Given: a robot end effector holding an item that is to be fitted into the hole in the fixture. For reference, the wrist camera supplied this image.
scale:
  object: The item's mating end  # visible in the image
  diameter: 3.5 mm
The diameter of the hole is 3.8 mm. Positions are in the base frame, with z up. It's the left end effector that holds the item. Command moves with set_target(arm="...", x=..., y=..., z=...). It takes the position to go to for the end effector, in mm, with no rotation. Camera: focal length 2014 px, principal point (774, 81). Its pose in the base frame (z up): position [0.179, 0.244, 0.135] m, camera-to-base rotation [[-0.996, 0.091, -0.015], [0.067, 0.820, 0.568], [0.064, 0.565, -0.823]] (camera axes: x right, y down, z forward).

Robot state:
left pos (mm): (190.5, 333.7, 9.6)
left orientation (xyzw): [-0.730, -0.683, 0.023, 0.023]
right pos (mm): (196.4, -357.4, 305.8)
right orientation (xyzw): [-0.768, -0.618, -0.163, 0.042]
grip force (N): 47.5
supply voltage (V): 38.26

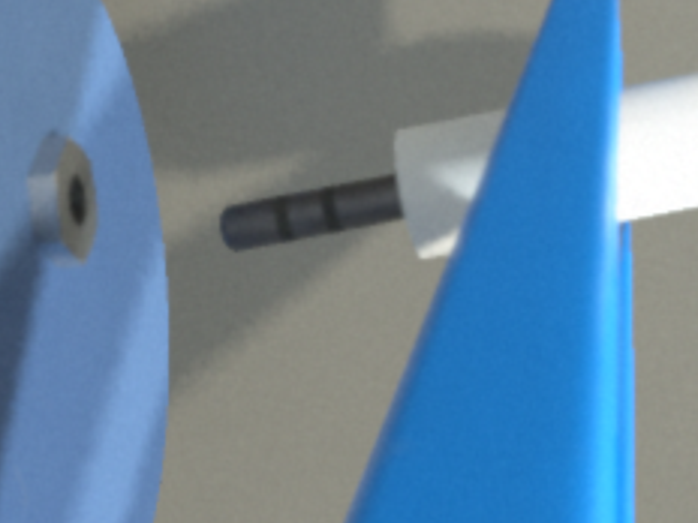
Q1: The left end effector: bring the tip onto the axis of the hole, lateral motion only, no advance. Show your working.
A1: Now at (190.5, 333.7, 9.6)
Move by (0.0, -3.5, -0.7)
x: 190.5 + 0.0 = 190.5
y: 333.7 - 3.5 = 330.2
z: 9.6 - 0.7 = 8.9
So: set_target(arm="left", x=190.5, y=330.2, z=8.9)
